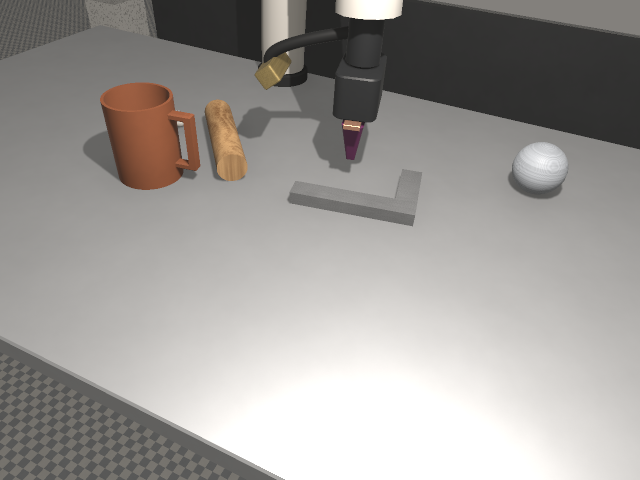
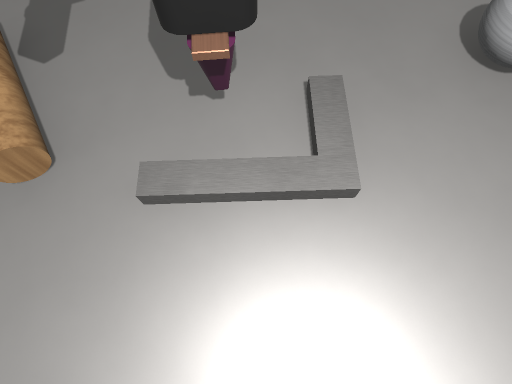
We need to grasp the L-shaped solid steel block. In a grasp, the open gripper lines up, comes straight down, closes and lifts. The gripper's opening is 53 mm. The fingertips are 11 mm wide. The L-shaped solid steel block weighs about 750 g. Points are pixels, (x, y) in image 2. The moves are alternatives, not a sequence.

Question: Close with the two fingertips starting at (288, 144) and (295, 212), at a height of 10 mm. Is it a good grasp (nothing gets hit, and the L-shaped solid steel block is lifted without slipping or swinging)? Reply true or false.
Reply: true

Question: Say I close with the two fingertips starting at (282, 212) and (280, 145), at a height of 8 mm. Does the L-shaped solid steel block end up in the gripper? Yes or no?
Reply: Yes

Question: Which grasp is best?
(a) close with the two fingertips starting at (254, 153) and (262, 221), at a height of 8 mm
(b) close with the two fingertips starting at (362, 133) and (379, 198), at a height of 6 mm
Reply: (a)

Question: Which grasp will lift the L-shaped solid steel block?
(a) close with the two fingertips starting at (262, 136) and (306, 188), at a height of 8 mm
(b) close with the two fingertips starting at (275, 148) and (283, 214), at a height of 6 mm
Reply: (b)
